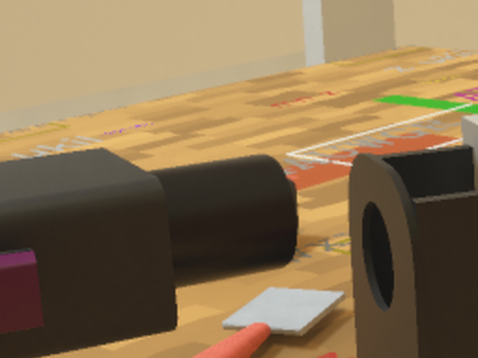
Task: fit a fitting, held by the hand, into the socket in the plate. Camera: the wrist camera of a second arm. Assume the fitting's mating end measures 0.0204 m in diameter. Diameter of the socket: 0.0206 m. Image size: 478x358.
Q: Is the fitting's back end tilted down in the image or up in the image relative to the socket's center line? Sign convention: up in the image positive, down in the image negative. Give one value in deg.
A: -2

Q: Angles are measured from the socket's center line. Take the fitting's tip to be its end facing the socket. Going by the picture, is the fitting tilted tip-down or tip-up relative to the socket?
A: tip-up

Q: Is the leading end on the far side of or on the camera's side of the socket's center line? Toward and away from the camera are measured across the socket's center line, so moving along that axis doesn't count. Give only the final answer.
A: Camera's side

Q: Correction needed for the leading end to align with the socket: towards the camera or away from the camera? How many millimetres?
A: Away, 11.0 mm

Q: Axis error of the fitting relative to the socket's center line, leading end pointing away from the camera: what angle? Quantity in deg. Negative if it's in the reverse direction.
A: +9

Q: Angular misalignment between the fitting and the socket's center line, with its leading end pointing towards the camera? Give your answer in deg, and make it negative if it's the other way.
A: -9

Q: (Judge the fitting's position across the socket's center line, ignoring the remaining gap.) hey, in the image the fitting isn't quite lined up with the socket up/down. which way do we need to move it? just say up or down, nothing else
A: down

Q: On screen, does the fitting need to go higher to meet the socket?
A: No
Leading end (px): (276, 210)
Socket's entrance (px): (377, 256)
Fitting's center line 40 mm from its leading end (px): (44, 249)
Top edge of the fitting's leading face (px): (266, 155)
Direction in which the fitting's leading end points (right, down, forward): [0.88, -0.15, 0.44]
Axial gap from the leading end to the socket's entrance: 19.9 mm
